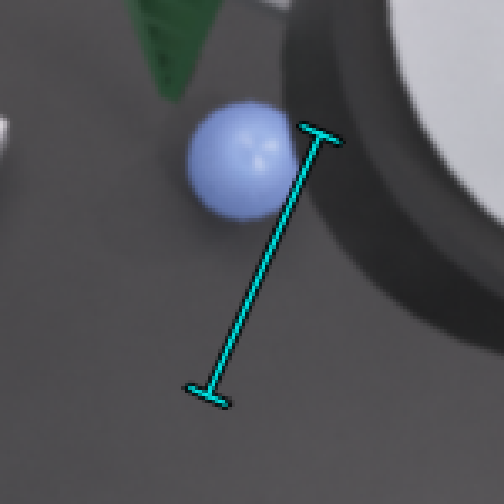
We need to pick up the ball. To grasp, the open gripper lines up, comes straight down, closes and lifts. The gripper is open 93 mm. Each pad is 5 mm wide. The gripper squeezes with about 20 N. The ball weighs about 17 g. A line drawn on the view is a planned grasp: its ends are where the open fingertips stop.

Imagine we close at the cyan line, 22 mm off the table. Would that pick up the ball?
No.
